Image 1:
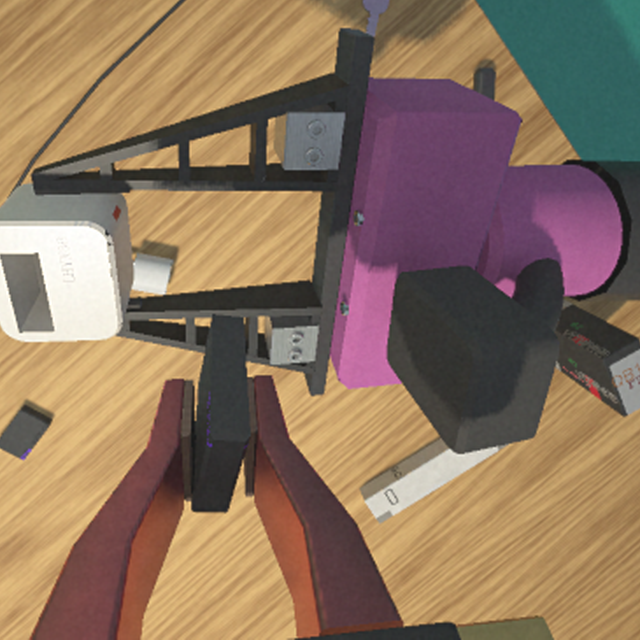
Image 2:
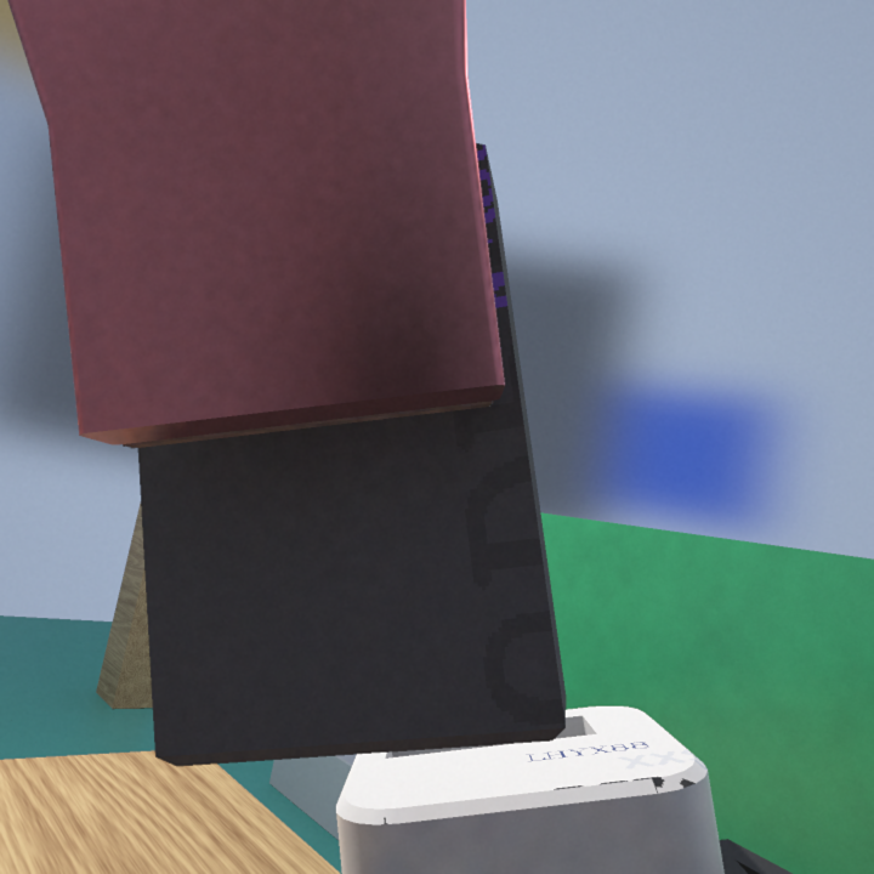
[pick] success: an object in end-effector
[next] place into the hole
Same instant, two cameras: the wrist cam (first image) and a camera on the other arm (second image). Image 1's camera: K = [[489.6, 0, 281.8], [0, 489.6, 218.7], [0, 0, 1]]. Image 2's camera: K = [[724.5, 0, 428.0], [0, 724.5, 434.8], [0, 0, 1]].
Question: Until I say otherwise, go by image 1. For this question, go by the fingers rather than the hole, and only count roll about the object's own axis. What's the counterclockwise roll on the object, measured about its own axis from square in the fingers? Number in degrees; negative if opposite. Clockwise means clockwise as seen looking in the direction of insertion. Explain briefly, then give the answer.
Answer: Across its leading end, its midline runs from (208, 348) to (231, 350)
Square in the fingers, that would run from (208, 350) to (231, 349)
So it's rolled about 10° clockwise
=> -10
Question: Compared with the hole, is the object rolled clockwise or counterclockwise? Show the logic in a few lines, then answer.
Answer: Across its leading end, its midline runs from (208, 348) to (231, 350)
Matched to the hole, that would run from (208, 350) to (231, 349)
So it's rolled about 10° clockwise
=> Clockwise
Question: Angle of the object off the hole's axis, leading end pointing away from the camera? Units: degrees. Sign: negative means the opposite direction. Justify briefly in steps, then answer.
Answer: Leading end at (220, 349)
30 mm back along its center line: (219, 446)
If it were straight, that would be at (220, 446)
The difference has a component of 0.1 px away from the camera
At about 3.19 px/mm, that's 0.1 / 3.19 = 0.0 mm
Its tail end leans asin(0.0 / 30) = 0° that way
=> 0
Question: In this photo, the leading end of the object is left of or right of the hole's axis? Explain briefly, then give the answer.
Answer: Leading end at (220, 349), hole at (28, 294)
Gap along the axis ≈ 14.4 mm
Pushed straight in, it lands at (220, 315)
Its miss has a component of 190.9 px right
Scale that way ≈ 3.58 px/mm
Offset = 190.9 / 3.58 = 53.3 mm
=> Right
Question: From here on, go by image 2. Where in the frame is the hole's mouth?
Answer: (488, 735)
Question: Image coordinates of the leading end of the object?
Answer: (370, 739)
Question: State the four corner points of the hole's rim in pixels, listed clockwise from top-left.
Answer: (390, 737), (582, 715), (597, 734), (384, 758)
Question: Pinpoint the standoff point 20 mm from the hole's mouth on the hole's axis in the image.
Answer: (470, 585)
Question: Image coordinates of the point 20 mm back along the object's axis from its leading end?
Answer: (340, 437)
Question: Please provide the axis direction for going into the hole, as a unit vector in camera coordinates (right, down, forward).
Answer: [0.11, 0.98, -0.14]
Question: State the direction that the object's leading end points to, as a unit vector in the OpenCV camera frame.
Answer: [0.12, 0.98, -0.15]
